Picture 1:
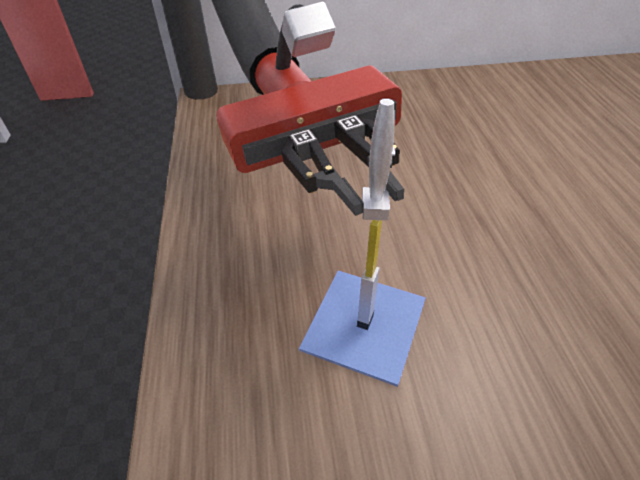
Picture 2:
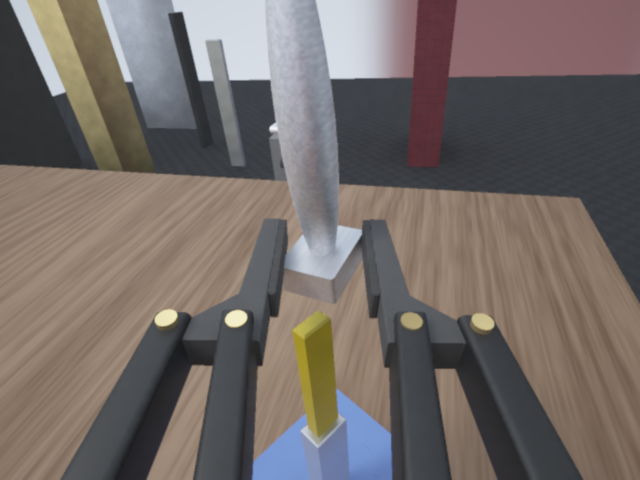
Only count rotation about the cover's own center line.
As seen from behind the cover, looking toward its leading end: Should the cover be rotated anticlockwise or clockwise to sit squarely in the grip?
Anticlockwise
